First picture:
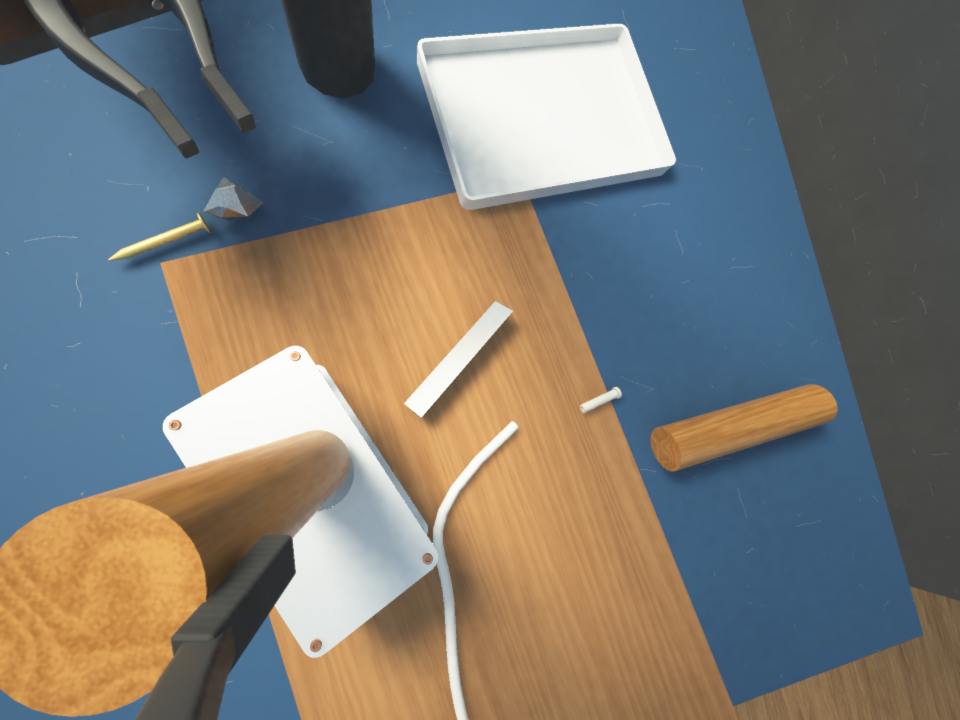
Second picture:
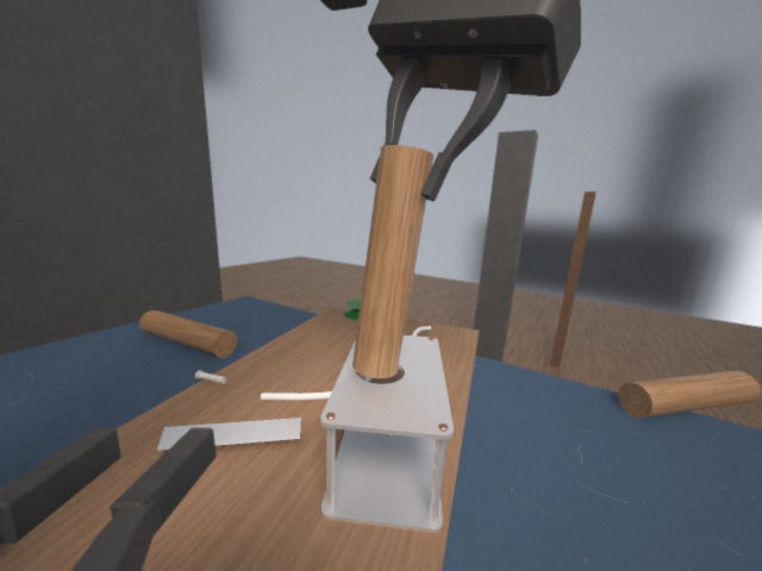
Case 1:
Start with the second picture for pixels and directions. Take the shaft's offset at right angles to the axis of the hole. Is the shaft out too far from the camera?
No
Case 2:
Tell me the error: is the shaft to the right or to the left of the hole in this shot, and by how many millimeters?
To the left, 3.6 millimeters
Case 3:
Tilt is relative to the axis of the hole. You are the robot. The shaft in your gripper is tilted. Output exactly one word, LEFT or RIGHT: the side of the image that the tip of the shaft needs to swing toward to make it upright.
RIGHT
